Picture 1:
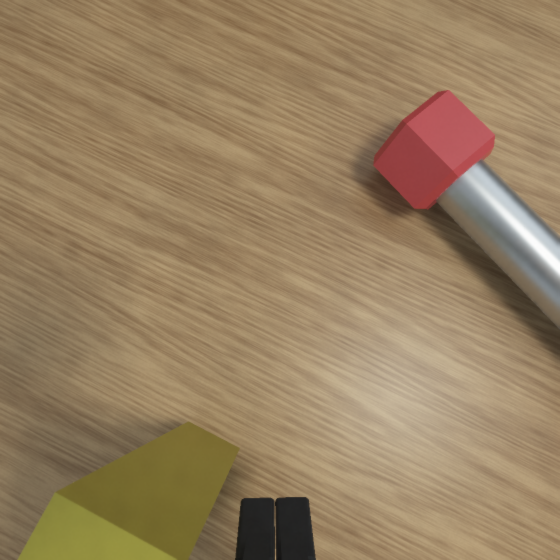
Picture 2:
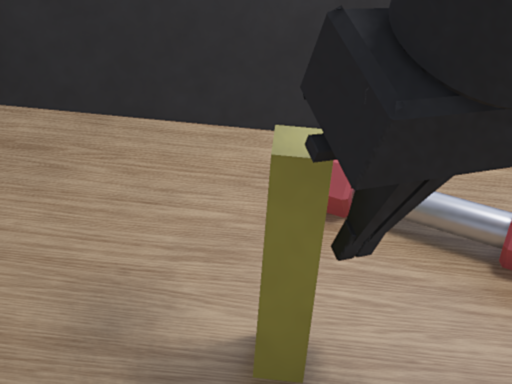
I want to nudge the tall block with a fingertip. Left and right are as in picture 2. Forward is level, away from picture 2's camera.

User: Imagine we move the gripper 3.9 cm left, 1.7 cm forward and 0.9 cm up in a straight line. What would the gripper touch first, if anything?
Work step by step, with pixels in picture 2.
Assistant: Path of the gripper's tip: [351, 250] to [267, 209]
Height above the table: 5.7 cm to 6.6 cm
After 0.7 cm, a finger hits the tall block at [316, 239].
Answer: The tall block
